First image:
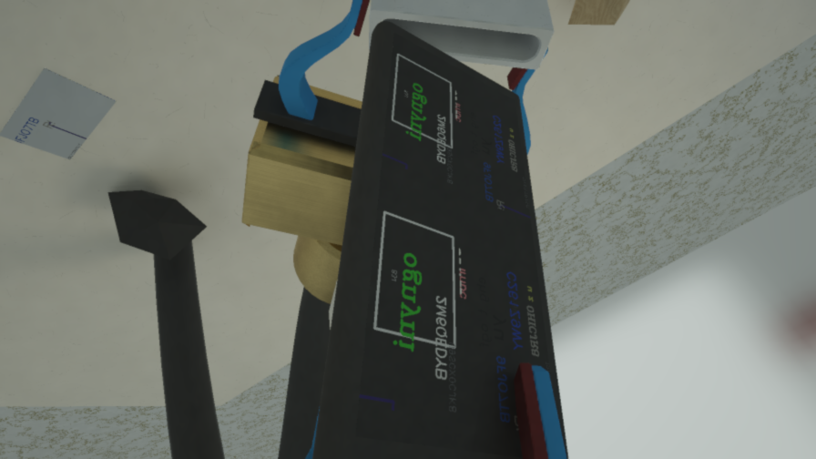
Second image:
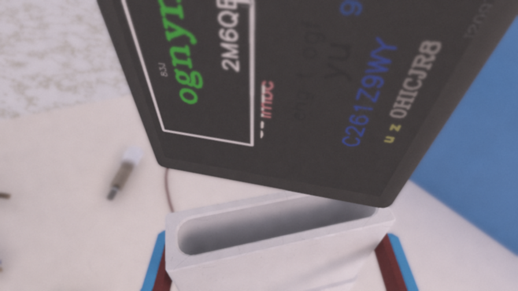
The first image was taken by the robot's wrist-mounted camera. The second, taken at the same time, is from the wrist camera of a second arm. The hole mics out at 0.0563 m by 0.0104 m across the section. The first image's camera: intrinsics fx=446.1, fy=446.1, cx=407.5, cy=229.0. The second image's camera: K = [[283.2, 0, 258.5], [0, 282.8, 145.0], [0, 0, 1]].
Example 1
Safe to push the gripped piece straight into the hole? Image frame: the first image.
Not yet. Twist the gripped piece 25° counterclockwise, as seen from its tail end. Shift the gripped piece 3.1 mm right and 2.6 mm away from the camera. Then guide it straight in.
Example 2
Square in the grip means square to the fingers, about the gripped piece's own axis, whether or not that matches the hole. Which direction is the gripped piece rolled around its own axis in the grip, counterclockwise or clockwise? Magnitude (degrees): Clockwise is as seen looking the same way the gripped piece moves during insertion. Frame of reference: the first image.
Clockwise, 31°
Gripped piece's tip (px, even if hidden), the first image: (450, 68)
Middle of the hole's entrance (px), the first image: (458, 41)
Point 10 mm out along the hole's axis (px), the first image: (459, 59)
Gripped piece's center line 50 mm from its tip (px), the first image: (452, 192)
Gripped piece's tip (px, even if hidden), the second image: (269, 174)
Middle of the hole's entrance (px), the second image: (281, 216)
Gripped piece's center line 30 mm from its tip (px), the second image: (278, 56)
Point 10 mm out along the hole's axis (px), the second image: (284, 196)
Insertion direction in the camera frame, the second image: [-0.02, 0.69, 0.72]
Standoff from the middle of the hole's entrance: 17.7 mm
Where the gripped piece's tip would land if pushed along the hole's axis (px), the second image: (267, 213)
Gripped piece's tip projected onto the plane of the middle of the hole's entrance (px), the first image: (449, 35)
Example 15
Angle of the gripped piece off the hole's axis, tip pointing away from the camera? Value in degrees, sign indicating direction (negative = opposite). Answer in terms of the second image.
0
